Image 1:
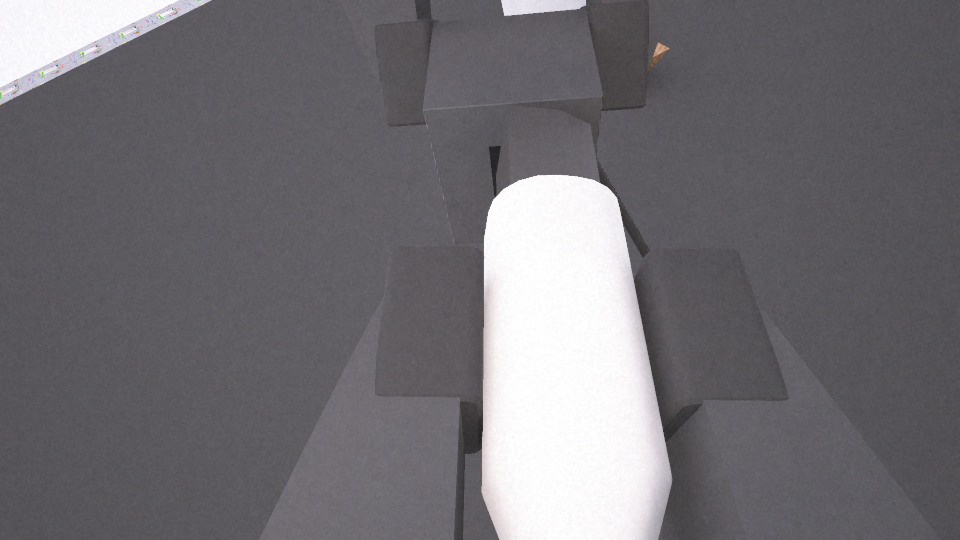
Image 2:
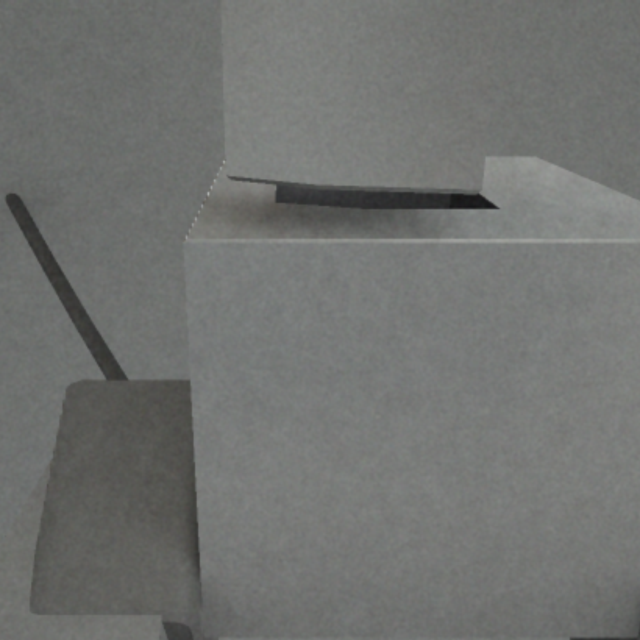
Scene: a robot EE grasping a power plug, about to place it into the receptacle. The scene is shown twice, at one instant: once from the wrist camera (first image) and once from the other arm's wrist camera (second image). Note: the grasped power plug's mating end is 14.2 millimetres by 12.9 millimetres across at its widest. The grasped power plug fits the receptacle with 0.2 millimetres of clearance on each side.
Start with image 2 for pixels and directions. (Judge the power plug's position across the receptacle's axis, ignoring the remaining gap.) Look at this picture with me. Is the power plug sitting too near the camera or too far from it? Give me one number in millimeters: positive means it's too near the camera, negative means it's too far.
+9.2 mm
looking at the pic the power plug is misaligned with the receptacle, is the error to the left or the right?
to the left
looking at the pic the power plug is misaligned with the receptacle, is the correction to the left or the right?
to the right
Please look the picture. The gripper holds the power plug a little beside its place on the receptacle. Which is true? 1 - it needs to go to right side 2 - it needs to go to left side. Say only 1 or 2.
1
